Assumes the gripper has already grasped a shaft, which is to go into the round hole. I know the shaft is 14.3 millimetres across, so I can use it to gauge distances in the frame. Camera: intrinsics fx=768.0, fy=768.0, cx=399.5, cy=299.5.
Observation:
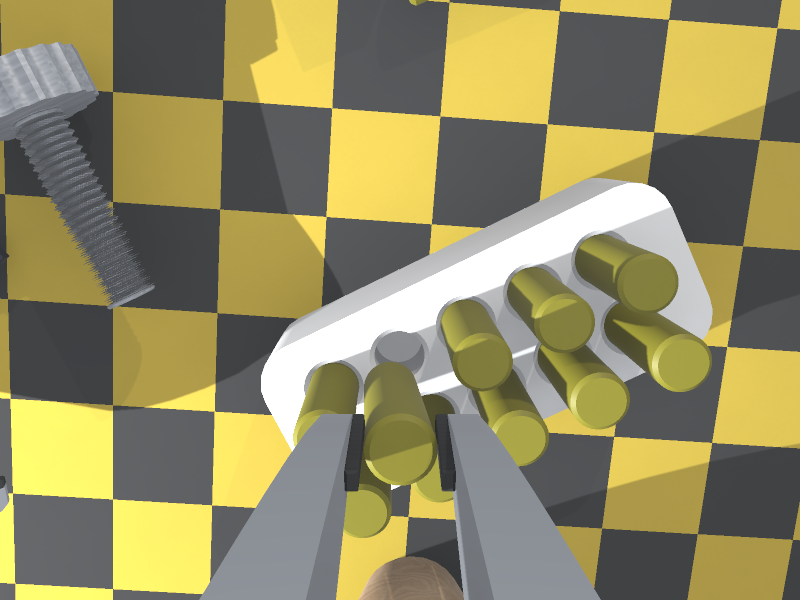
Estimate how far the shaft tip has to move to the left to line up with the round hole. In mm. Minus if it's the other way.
-2.9
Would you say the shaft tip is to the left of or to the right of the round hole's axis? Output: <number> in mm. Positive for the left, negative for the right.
+2.9
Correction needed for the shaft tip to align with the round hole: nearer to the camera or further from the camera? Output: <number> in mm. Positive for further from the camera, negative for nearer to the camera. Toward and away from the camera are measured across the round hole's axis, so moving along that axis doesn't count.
-4.6
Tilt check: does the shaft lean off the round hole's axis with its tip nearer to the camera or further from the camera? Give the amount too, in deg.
further, 6°
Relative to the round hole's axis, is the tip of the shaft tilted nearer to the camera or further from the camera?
further
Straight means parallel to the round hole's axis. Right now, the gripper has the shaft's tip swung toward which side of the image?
Left
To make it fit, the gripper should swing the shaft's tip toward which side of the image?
Right
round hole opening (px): (399,356)
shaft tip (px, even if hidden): (390,387)
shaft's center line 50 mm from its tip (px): (398,436)
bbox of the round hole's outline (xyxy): [374, 332, 424, 380]
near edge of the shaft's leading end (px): (389,365)
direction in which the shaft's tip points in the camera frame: [-0.05, -0.09, 0.99]
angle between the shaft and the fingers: 9°
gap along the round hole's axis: 14.2 mm
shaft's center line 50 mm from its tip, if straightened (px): (390,460)
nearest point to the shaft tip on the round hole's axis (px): (400,370)
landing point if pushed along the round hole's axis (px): (390,372)
